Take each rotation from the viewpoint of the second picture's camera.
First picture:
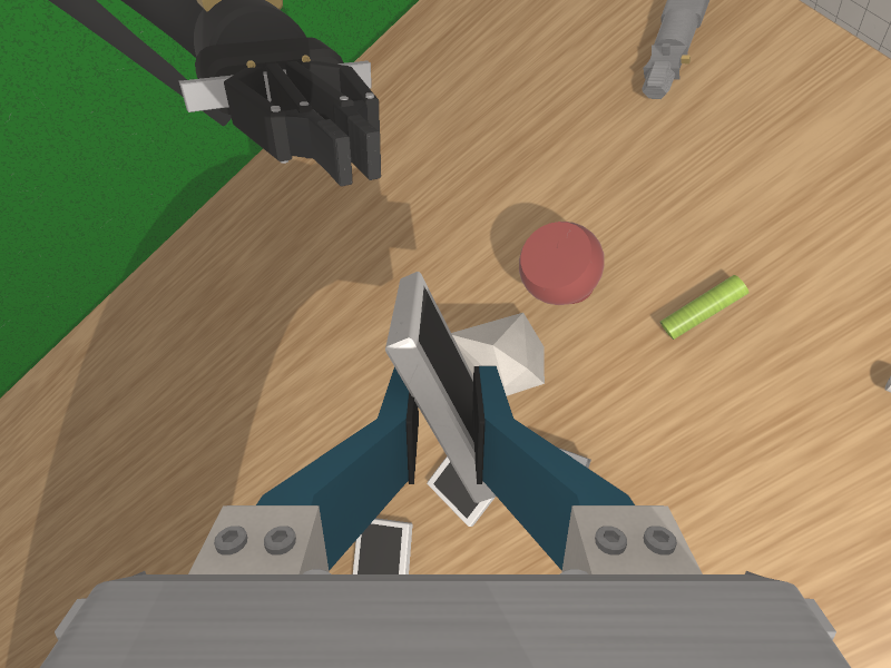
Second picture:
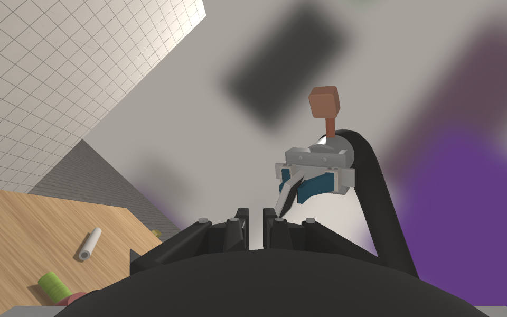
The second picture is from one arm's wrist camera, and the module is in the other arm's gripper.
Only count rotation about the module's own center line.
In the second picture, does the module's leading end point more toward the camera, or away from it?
Toward

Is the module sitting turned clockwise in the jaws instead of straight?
Yes
